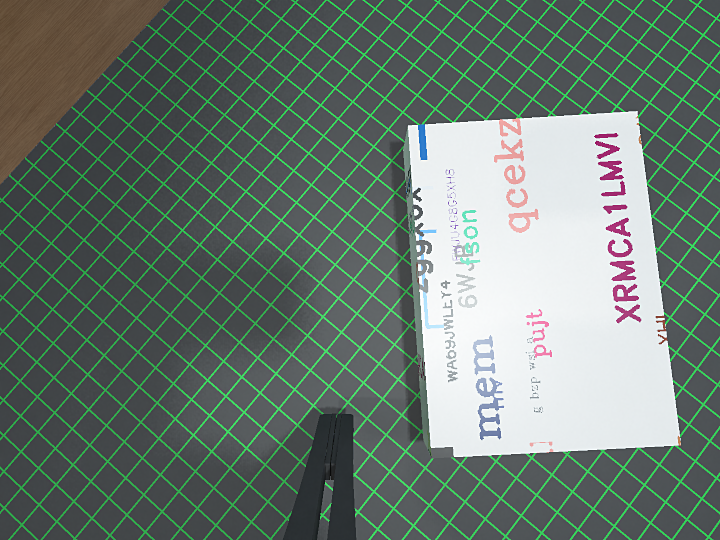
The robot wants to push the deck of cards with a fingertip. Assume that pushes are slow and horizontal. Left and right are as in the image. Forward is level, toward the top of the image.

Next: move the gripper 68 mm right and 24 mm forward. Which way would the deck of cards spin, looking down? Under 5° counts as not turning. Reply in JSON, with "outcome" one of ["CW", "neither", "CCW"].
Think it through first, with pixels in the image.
The push goes from [337, 419] to [555, 340].
In the image, it goes mostly right.
The center of mass is at [526, 281].
The push's line passes below the center of mass.
Pushing right, below the center of mass, turns it counterclockwise.
Answer: {"outcome": "CCW"}

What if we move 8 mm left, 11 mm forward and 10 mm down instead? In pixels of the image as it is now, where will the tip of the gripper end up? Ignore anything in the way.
[316, 380]

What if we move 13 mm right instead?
[380, 419]
